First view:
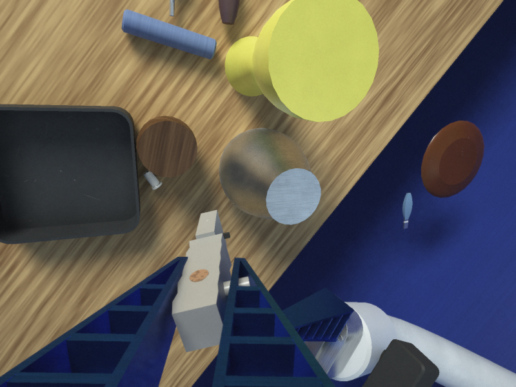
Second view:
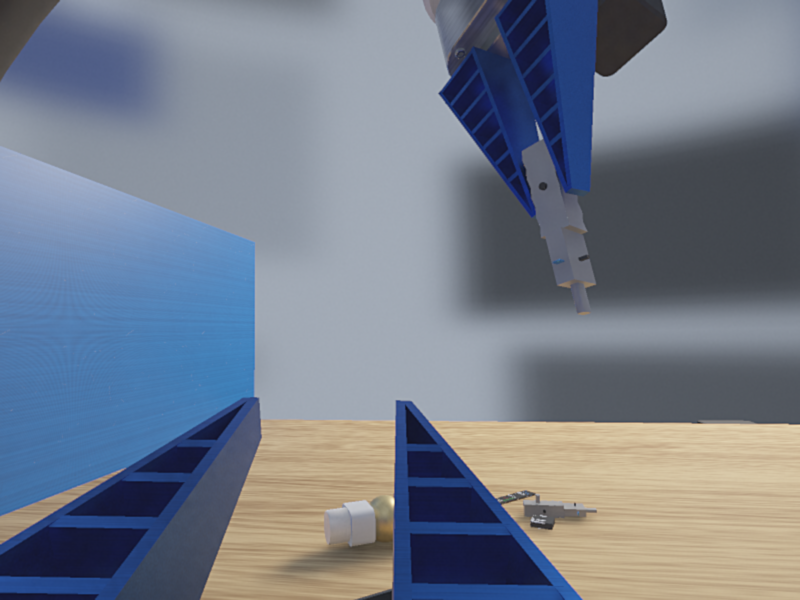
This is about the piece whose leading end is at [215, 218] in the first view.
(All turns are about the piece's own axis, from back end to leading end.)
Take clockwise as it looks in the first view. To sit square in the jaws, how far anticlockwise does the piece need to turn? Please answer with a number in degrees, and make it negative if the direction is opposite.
-14
